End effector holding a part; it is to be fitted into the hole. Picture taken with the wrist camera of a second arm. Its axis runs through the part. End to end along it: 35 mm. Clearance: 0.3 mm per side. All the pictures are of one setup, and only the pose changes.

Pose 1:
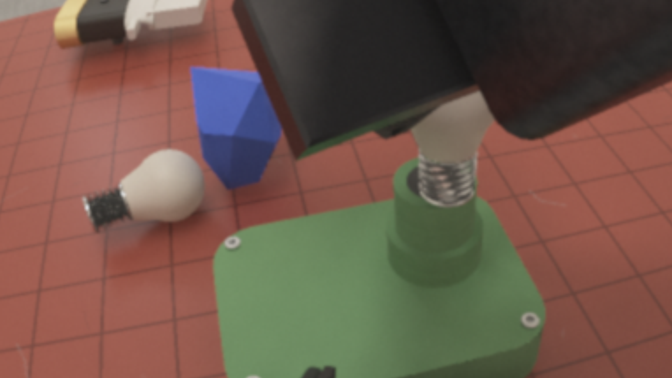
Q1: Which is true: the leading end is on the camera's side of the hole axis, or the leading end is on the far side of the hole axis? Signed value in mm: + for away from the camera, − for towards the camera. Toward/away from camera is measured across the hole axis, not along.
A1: -4
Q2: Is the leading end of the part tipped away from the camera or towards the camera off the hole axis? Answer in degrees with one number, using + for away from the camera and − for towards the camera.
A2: 0.0
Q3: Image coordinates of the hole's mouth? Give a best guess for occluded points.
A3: (435, 180)

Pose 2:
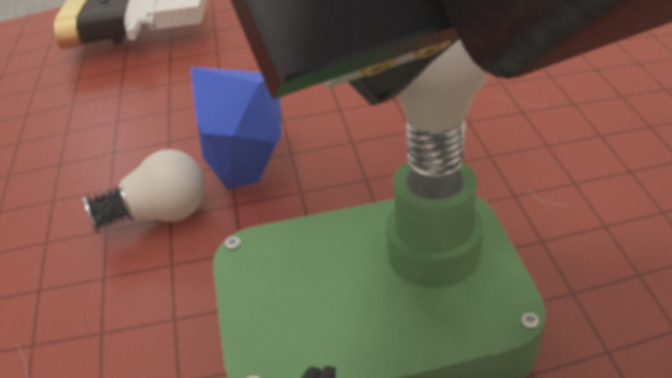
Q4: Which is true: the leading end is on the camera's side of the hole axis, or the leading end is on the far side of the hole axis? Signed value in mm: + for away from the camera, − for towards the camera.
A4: 0
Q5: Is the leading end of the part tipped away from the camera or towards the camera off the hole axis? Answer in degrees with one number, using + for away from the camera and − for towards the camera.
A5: 0.0
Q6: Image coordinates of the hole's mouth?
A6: (435, 180)

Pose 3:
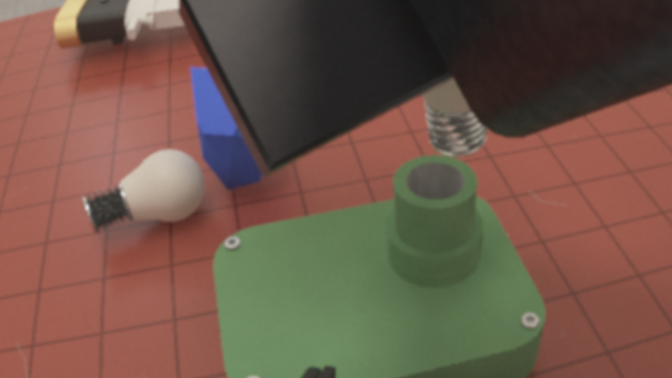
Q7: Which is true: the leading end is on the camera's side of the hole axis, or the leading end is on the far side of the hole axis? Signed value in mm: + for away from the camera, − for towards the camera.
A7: -2
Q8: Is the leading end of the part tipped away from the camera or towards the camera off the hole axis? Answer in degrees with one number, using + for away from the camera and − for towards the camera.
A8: 8.4
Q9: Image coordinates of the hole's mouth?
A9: (435, 180)

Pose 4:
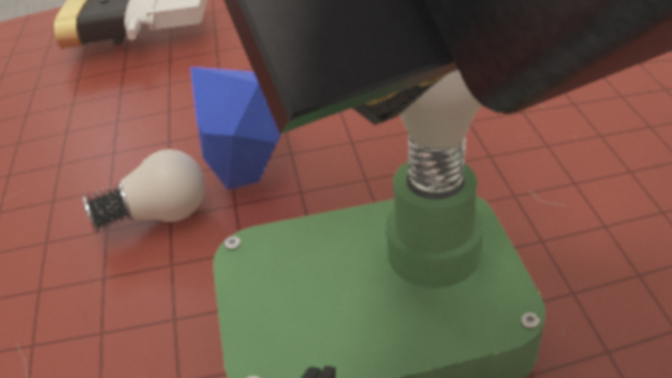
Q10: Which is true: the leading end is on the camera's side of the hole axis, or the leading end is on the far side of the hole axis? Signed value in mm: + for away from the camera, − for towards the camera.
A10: 0
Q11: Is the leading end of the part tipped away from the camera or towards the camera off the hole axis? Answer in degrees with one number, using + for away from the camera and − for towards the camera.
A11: 0.1
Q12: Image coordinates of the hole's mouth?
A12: (435, 180)

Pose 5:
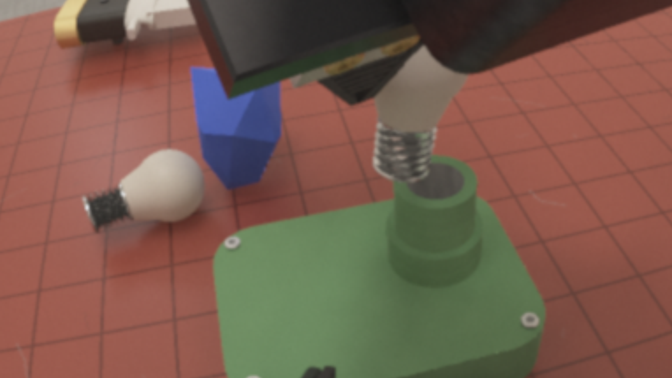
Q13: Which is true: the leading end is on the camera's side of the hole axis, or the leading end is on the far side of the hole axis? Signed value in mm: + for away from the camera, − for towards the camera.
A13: -4
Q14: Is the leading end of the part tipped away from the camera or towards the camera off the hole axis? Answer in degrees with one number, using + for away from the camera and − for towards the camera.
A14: -5.5
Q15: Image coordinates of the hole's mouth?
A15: (435, 180)

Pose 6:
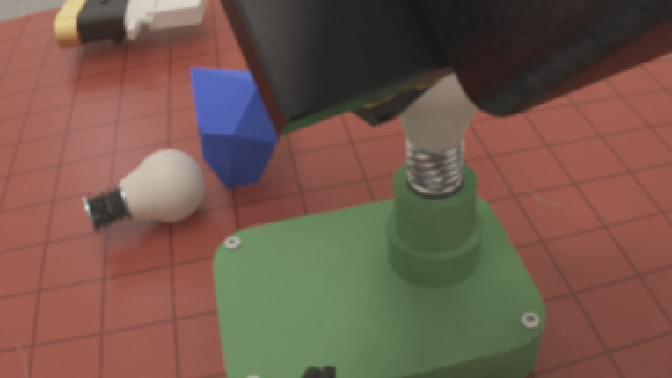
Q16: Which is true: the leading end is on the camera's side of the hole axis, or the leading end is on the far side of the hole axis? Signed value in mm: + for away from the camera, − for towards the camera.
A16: 0
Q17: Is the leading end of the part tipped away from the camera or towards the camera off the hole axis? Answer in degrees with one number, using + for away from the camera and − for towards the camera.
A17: 0.0
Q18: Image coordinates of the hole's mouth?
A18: (435, 180)
